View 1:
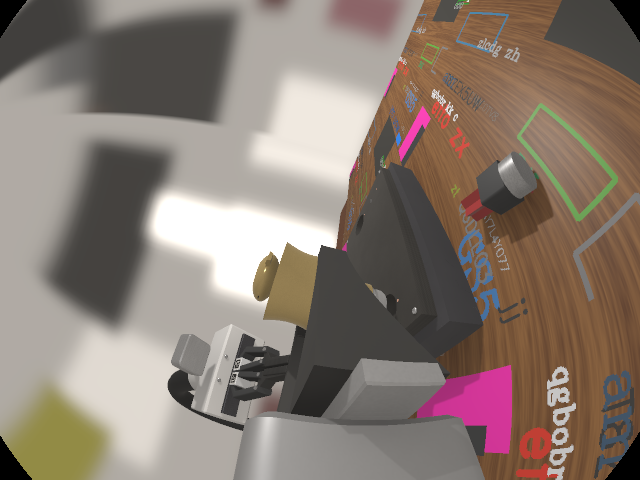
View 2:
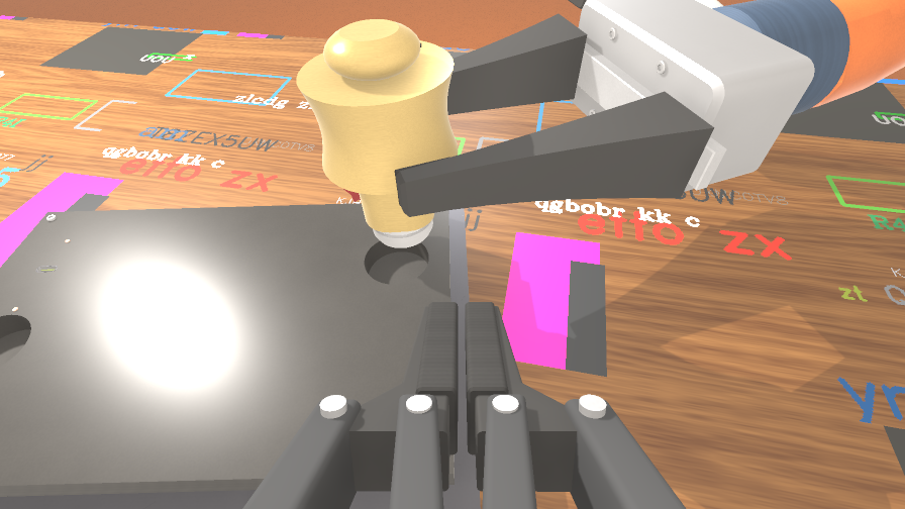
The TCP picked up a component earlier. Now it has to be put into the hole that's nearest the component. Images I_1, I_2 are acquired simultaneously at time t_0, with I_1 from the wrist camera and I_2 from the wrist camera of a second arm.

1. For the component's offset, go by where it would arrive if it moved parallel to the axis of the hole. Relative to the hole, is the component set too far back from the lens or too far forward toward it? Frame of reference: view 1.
Too far forward toward the lens, 9.1 mm.

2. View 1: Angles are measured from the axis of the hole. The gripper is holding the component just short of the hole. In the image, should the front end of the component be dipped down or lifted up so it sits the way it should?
up

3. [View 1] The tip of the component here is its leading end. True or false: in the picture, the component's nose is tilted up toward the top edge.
False

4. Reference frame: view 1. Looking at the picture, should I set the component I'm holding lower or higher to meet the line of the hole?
lower
